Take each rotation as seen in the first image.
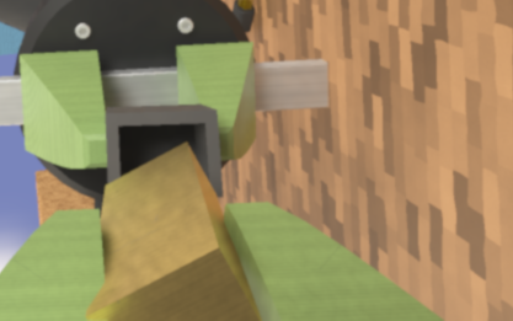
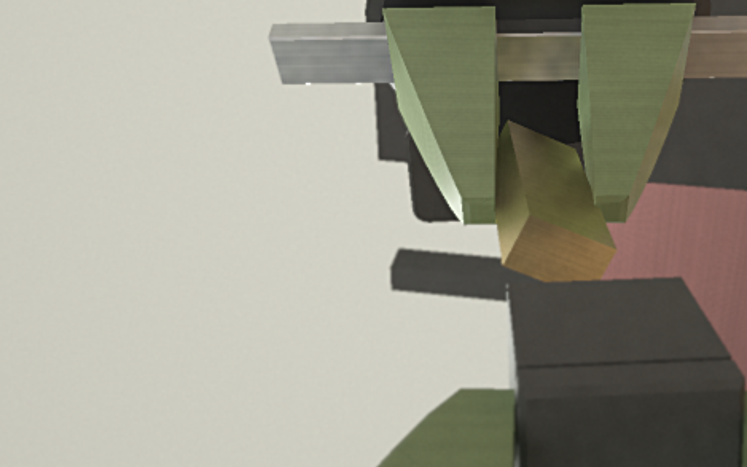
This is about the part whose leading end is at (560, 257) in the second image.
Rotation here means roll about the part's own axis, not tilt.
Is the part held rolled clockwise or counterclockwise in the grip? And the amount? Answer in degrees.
Counterclockwise, 27°
